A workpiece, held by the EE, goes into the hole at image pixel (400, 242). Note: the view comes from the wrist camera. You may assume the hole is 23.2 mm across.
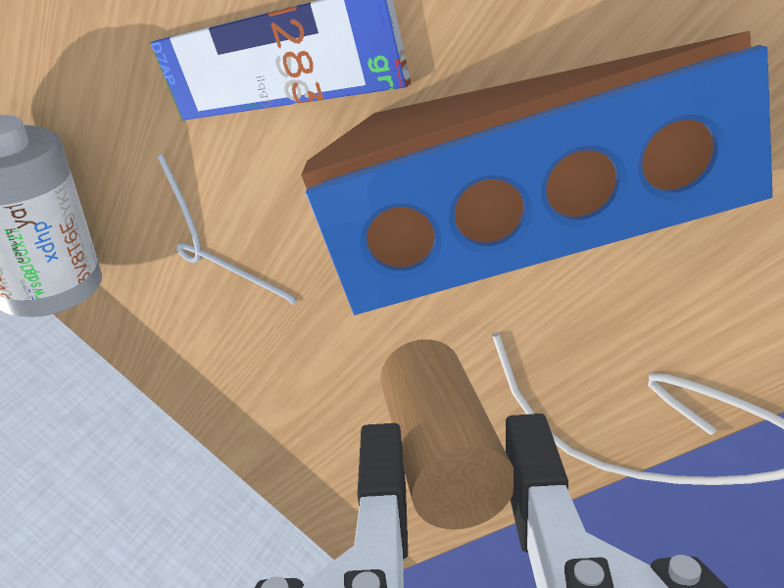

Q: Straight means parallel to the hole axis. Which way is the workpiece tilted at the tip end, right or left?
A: Left
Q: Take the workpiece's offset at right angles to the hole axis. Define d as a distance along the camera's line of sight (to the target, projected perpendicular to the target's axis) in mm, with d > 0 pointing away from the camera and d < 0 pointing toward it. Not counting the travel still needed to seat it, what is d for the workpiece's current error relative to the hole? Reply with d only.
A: 18.8
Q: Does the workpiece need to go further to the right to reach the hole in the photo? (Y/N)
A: N
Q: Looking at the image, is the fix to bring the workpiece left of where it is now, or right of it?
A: The fix is to bring it left.
